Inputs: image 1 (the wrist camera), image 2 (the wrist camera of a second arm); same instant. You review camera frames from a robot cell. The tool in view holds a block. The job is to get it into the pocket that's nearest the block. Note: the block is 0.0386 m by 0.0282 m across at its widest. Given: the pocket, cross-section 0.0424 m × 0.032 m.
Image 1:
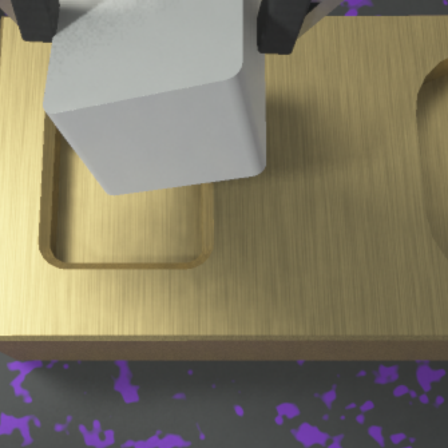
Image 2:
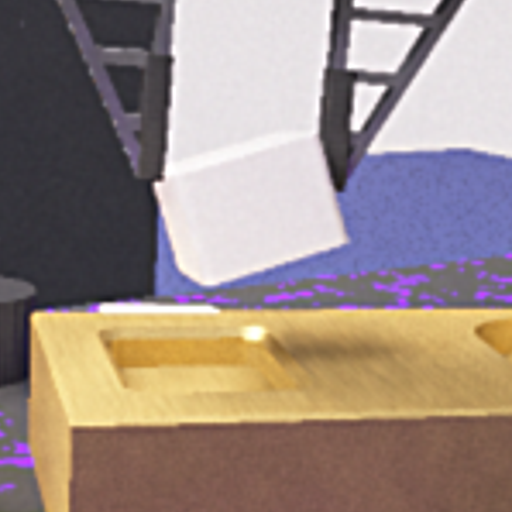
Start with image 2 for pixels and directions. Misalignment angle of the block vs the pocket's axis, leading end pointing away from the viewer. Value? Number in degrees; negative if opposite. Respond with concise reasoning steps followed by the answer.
If it were straight, the block would be seen about 78° from end-on
It's seen about 83° from end-on
Its top leans 83 - 78 = 5° away from the viewer, so its leading end points toward the viewer
Answer: -5
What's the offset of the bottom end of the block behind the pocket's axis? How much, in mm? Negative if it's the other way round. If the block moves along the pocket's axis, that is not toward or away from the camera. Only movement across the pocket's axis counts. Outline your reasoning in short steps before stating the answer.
Image 2: leading end at [260, 255], pocket at [200, 356]
Image 1: leading end at [185, 92], pocket at [127, 163]
Let g be the gap along the axis, d the offset away from image 2's camera, and s the offset to the right in image 2
s ≈ 10.6 mm
In image 2 it looks 20.2 mm out along the axis: 0.96 g + 0.27 d = 20.2
In image 1 it looks 10.6 mm out along the axis: 0.47 g + 0.82 d - 0.32 s = 10.6
Solving: g = 19.4 mm, d = 6.0 mm
Answer: 6.0
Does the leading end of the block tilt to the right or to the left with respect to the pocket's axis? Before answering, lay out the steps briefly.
Leading end at [260, 255]
20 mm back along its center line: [231, 157]
If it were straight, that would be at [265, 154]
The difference has a component of 33.7 px to the left
At about 5.17 px/mm, that's 33.7 / 5.17 = 6.5 mm
Its top leans asin(6.5 / 20) = 19° that way, so its leading end points to the right
Answer: right
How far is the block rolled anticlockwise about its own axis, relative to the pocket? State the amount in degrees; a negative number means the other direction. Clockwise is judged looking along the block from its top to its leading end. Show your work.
Across its leading end, its midline runs from [191, 277] to [327, 234]
Matched to the pocket, that would run from [192, 277] to [327, 234]
So it's rolled about 1° clockwise
Answer: -1
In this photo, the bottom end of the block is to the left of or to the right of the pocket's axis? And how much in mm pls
10.6 mm right
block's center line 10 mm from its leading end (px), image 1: [168, 49]
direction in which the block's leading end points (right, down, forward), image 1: [0.30, 0.33, 0.89]
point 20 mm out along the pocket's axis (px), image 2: [205, 256]
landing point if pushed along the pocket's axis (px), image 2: [255, 351]
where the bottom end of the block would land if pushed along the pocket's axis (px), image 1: [182, 149]
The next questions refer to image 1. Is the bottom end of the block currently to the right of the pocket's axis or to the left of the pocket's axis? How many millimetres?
11.8 mm right
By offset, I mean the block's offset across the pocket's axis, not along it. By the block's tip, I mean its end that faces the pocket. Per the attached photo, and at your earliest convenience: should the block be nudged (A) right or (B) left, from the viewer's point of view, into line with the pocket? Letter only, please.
B
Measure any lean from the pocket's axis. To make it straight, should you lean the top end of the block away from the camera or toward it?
toward
